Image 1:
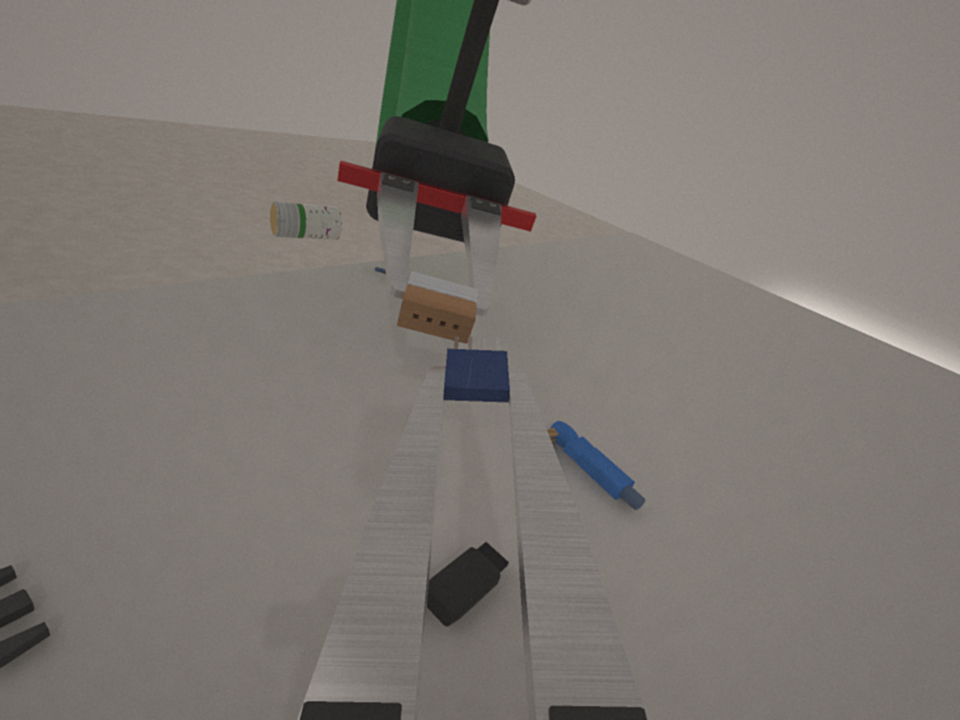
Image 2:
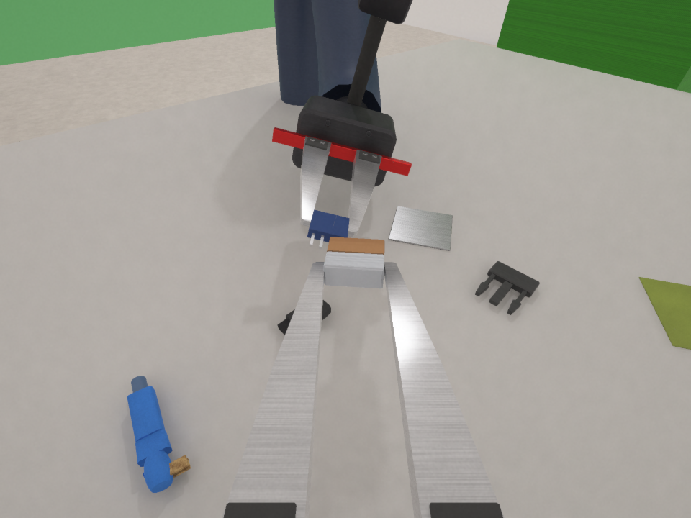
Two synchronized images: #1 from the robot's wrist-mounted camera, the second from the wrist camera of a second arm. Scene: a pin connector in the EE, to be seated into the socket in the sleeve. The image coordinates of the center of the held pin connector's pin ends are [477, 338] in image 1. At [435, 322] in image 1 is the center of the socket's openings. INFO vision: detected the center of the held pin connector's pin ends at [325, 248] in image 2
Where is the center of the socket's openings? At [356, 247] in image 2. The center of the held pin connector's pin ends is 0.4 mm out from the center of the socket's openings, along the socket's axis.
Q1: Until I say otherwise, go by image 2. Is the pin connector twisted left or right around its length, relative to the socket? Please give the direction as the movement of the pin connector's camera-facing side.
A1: Right
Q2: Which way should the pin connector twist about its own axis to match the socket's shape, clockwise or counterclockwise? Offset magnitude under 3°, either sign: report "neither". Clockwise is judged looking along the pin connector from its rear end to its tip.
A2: Clockwise
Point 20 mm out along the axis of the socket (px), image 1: [430, 352]
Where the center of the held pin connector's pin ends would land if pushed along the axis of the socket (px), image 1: [477, 338]
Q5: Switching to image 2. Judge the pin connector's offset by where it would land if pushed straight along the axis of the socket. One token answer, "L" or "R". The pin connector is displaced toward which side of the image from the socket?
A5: L
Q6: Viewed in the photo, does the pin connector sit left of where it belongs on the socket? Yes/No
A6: Yes
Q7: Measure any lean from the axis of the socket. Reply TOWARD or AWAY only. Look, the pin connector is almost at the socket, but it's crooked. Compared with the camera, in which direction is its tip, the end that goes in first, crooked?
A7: TOWARD
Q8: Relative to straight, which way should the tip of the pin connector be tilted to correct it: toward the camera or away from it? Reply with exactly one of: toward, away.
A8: away
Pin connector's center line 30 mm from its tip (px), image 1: [476, 390]
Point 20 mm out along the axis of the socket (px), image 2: [359, 226]
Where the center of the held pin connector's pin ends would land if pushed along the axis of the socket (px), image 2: [325, 249]
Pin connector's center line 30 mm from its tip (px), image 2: [330, 219]
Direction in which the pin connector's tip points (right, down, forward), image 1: [0.00, -0.60, 0.80]
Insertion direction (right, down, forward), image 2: [-0.09, 0.61, -0.79]
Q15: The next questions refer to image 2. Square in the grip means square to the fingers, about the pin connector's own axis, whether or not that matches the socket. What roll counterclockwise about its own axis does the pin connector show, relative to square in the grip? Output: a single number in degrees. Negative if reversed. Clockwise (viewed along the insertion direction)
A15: 0
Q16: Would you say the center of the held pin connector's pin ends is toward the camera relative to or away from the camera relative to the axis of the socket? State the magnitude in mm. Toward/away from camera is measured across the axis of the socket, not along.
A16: Away, 5 mm
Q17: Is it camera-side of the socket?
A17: No.
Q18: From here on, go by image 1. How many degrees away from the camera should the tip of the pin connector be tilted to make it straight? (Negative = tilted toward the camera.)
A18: 2°
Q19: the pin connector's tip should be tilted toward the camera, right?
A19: no
